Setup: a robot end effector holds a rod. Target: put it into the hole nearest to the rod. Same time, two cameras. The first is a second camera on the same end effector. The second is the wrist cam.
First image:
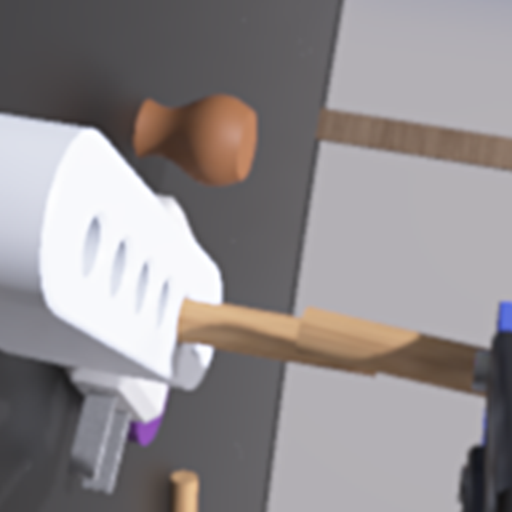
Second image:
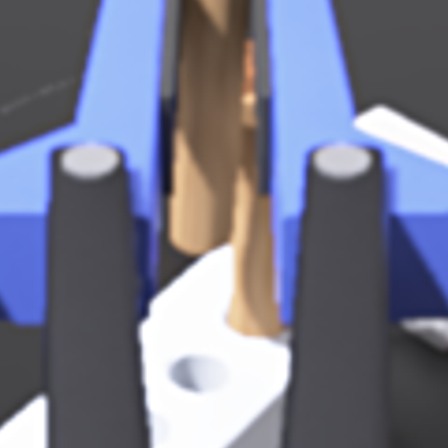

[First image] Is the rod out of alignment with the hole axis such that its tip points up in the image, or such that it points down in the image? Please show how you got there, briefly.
Tip at [303, 330]
20 mm back along its center line: [427, 359]
If it were straight, that would be at [429, 351]
The difference has a component of 7.9 px down in the image
At about 6.45 px/mm, that's 7.9 / 6.45 = 1.2 mm
Its tail end leans asin(1.2 / 20) = 3° that way, so its tip points up in the image
Answer: Up
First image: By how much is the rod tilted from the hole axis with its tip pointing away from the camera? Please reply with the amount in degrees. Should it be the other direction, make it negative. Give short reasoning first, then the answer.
If it were straight, the rod would be seen about 81° from end-on
It's seen about 78° from end-on
Its tail end leans 81 - 78 = 3° closer to the camera, so its tip points farther from the camera
Answer: 3
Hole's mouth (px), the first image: [165, 305]
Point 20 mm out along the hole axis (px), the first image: [286, 327]
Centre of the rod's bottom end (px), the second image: [202, 233]
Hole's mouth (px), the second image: [200, 369]
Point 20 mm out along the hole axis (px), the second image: [202, 251]
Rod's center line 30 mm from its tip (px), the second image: [214, 36]
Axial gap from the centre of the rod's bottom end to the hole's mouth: 22.8 mm
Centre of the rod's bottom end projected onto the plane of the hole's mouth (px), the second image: [200, 368]
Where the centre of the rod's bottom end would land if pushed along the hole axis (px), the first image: [165, 305]
